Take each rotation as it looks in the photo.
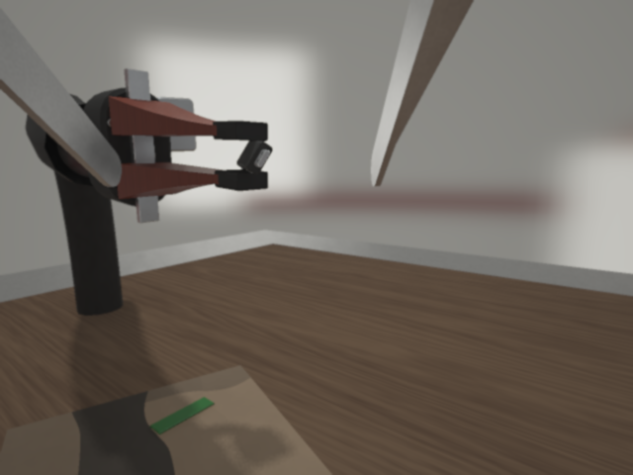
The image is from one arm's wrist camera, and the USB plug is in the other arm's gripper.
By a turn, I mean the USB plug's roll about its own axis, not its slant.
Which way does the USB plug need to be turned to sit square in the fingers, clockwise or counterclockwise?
Counterclockwise
